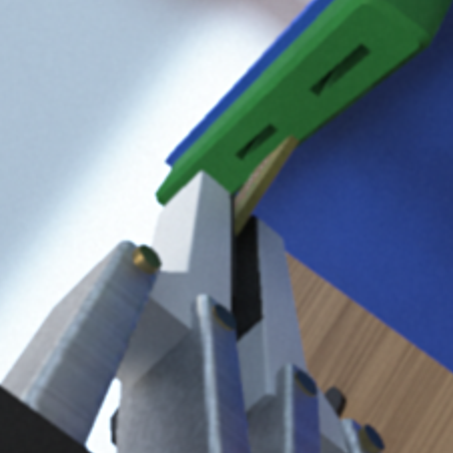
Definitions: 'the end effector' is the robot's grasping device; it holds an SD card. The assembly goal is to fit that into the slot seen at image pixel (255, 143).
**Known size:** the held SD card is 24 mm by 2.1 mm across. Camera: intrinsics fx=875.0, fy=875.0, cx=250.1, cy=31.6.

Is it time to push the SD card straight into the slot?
Not yet. Tilt the SD card's tail end 3 degrees right and 3 degrees toward the camera, pivoting on its leading end. Roll it 3 degrees clockwise, as seen from its tail end. Shift the SD card 5.7 mm left and 23.8 mm away from the camera. Then guide it straight in.

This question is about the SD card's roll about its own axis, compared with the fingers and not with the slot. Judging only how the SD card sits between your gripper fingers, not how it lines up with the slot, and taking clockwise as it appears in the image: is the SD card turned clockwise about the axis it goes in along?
No

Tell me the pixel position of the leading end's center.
(277, 154)

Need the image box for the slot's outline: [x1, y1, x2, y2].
[234, 123, 278, 160]

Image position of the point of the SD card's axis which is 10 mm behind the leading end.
(253, 189)

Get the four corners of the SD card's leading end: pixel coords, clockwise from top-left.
(256, 166), (291, 134), (299, 140), (264, 172)

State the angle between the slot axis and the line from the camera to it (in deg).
62

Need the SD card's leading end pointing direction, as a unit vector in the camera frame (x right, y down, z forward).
[0.52, -0.69, 0.51]

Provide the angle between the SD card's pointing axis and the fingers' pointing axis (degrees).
48

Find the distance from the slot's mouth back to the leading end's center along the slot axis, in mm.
12.2

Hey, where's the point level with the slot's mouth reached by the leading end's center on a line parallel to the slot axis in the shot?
(301, 113)

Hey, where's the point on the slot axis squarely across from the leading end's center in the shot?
(232, 180)

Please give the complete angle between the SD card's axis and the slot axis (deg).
4
